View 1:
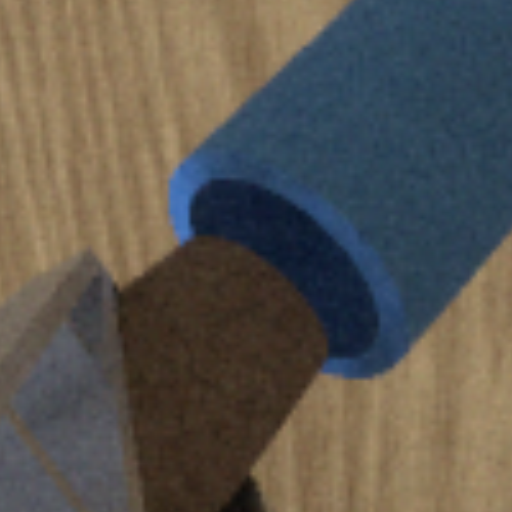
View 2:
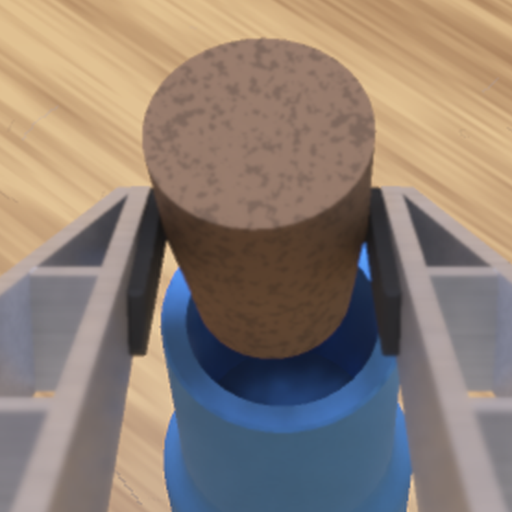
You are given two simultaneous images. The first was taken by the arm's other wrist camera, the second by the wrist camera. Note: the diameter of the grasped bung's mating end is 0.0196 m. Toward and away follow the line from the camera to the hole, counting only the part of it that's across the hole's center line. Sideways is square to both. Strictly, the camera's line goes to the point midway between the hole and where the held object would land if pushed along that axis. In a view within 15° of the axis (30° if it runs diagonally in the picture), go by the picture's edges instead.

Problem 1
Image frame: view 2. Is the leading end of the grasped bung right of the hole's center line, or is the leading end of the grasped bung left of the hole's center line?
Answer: Left
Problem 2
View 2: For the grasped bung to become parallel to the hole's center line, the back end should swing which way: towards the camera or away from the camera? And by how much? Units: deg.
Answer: 2 degrees towards
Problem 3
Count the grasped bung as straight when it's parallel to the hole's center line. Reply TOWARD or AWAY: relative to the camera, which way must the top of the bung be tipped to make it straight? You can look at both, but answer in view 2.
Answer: TOWARD
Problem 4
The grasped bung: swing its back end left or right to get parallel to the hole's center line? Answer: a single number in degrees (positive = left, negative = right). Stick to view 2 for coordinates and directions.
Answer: -1
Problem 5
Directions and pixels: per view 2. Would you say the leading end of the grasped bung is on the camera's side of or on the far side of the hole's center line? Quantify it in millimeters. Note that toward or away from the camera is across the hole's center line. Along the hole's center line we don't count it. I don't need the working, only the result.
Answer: 1.5 mm to the far side
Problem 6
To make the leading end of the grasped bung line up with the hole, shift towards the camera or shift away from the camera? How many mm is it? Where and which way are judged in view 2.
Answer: 1.5 mm towards
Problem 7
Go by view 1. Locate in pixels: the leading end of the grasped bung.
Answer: [252, 305]
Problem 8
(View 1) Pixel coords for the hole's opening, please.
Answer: [281, 271]
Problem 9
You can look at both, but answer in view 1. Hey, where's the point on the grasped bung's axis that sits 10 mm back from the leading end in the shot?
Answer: [178, 382]
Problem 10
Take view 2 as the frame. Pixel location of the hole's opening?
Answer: [282, 317]
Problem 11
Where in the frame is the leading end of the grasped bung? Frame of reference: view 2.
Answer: [273, 289]
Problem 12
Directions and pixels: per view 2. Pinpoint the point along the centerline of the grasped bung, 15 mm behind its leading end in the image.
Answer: [266, 212]
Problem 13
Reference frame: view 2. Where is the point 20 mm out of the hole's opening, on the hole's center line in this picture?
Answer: [279, 221]
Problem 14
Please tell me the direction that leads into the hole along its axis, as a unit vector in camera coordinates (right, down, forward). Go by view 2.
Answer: [0.02, 0.52, 0.86]
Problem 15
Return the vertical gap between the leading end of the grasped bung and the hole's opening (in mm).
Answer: 3.5
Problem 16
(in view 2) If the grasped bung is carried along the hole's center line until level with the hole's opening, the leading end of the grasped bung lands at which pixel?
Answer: [273, 304]
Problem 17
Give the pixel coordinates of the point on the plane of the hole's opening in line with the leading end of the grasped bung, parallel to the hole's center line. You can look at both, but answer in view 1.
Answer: [277, 280]
